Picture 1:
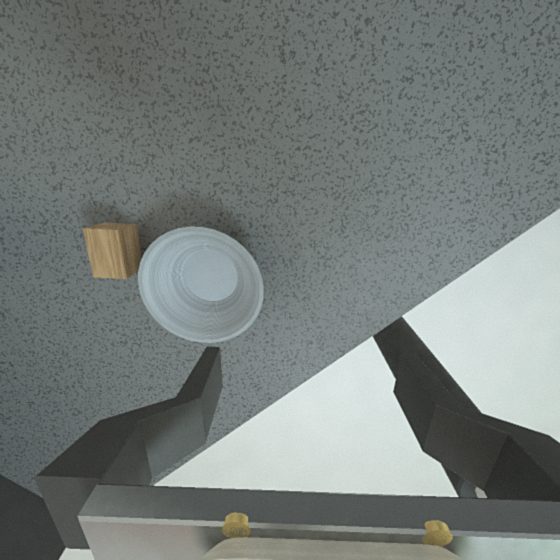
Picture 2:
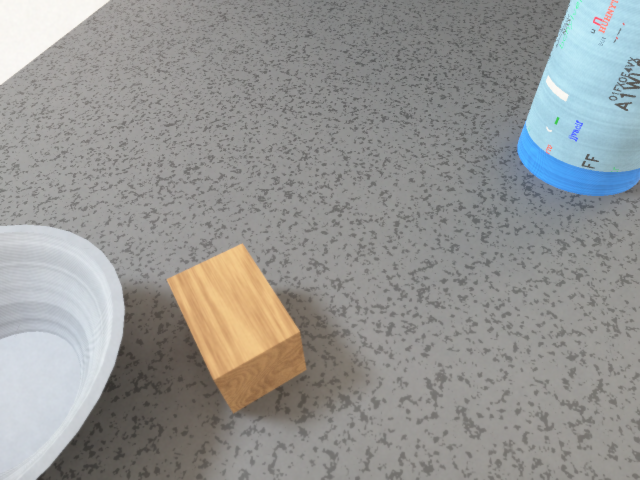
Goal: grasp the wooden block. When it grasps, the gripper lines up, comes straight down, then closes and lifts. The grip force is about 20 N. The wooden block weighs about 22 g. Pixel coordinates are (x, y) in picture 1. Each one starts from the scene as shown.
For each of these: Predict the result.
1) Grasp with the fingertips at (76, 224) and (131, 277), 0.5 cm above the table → It slips out as the fingers close.
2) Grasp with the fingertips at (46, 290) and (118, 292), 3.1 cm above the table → The fingers miss it, and close on air.
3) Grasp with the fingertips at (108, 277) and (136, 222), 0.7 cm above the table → It's held firmly, and lifts cleanly.
